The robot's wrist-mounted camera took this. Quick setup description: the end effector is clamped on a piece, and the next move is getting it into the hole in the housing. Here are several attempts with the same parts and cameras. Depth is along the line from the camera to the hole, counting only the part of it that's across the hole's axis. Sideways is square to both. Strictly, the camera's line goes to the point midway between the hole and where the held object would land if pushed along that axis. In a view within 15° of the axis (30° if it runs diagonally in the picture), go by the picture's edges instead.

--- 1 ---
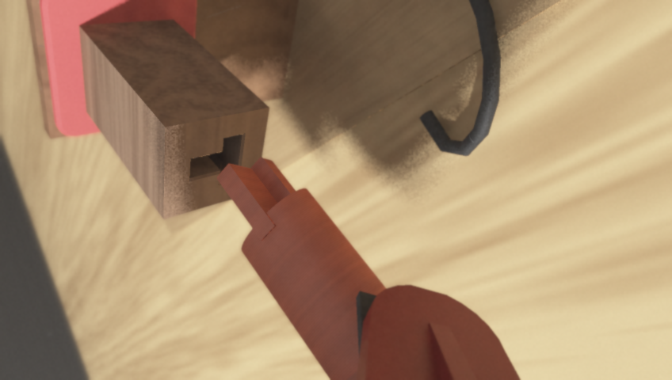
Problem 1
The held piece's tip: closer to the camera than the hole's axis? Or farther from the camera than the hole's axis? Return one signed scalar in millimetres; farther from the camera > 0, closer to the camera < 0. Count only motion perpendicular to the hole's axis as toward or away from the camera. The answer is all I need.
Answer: -2.4
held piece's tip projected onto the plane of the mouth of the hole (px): [218, 150]
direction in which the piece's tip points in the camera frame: [-0.59, -0.72, 0.37]

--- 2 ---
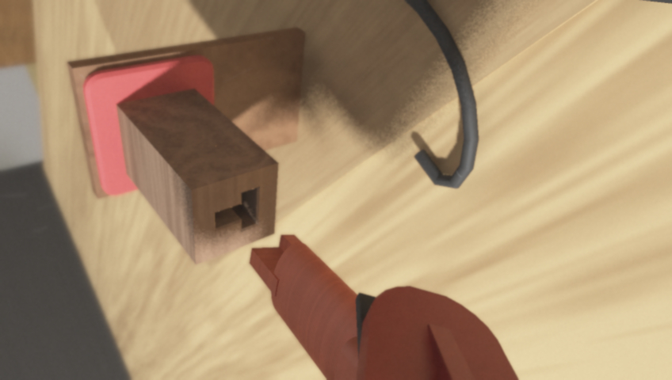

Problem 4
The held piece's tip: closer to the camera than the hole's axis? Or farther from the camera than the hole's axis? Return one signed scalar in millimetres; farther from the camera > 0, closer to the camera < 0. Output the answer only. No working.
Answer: 4.3
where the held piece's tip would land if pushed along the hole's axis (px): [243, 225]
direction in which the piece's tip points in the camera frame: [-0.48, -0.35, 0.81]

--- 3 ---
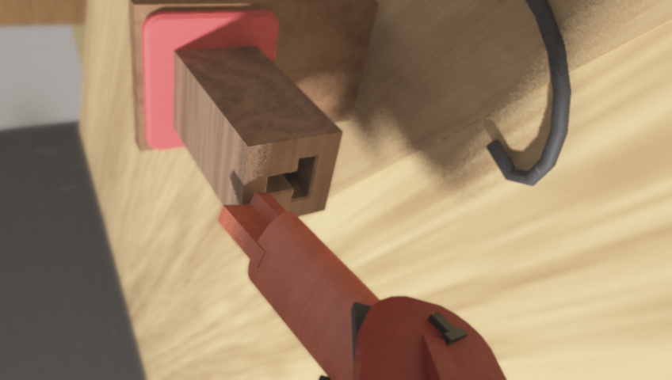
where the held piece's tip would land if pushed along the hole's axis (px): [237, 207]
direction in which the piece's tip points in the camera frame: [-0.61, -0.55, 0.57]

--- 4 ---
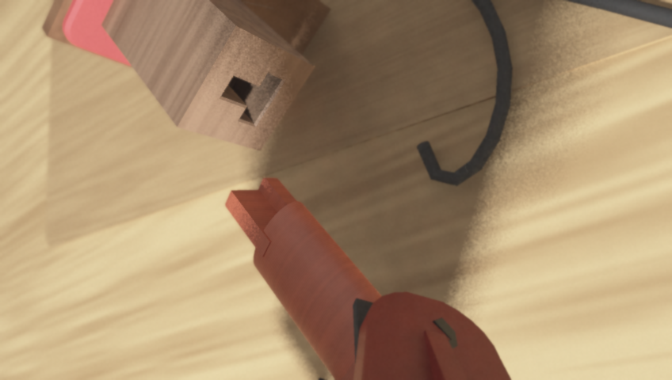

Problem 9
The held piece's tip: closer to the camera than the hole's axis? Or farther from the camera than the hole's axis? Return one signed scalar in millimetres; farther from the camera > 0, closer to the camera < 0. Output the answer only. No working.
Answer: 10.8
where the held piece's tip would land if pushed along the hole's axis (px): [224, 166]
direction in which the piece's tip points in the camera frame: [-0.57, -0.62, 0.54]

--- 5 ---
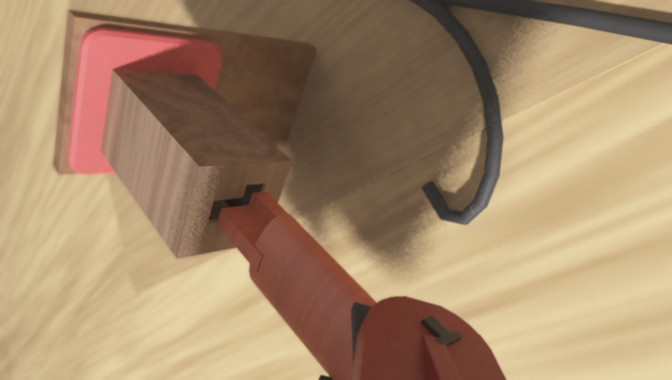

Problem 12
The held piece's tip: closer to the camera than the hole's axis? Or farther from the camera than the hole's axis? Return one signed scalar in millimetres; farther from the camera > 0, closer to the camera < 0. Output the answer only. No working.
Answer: 0.0
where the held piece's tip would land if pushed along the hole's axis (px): [235, 209]
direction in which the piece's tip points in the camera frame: [-0.61, -0.55, 0.57]

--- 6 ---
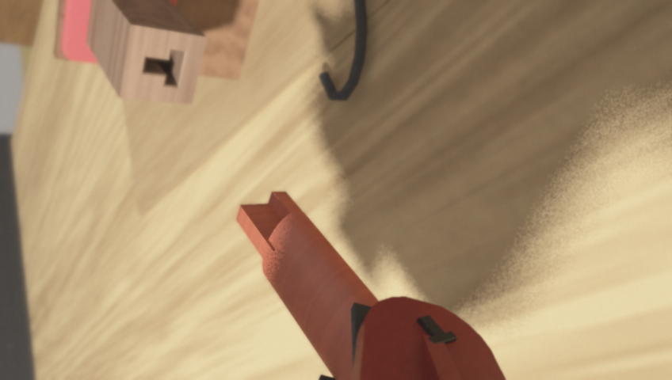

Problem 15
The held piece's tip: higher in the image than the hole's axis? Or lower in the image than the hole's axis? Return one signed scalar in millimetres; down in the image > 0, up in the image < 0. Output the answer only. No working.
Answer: 2.4
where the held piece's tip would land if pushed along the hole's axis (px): [157, 77]
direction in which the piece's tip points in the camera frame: [-0.53, -0.56, 0.64]

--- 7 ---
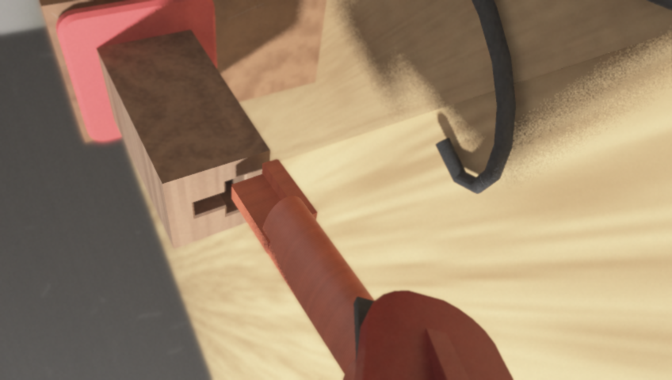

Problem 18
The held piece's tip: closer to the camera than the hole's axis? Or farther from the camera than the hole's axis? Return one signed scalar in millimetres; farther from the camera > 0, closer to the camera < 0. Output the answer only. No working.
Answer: -4.5
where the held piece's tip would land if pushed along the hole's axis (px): [247, 171]
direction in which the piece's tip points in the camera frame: [-0.53, -0.69, 0.49]

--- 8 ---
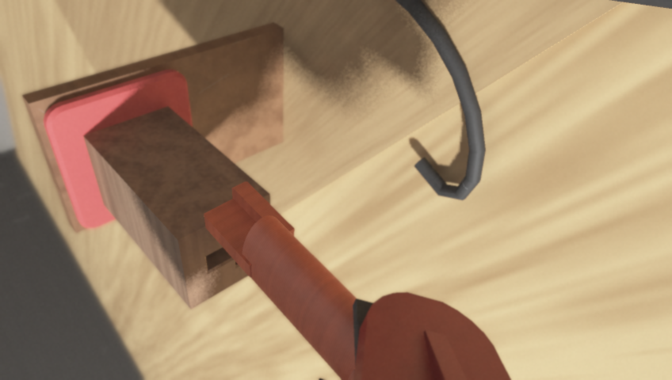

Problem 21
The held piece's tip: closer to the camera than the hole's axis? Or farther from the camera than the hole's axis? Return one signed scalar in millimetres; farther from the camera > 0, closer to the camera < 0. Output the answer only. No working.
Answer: -12.0
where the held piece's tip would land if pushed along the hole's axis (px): [224, 207]
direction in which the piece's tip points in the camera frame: [-0.66, -0.59, 0.47]
